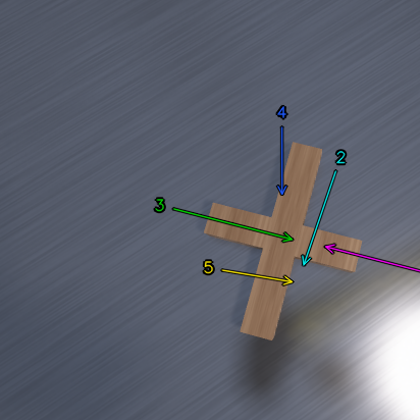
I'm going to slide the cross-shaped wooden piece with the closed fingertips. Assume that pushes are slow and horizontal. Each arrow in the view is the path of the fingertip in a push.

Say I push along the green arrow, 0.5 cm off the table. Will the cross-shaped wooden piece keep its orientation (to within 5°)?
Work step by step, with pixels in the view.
The push goes from (173, 208) to (291, 239).
In the view, it goes mostly right.
The center of mass is at (283, 238).
The push's line passes through the center of mass.
Pushing right, through the center of mass, slides it with almost no turn.
Answer: Yes
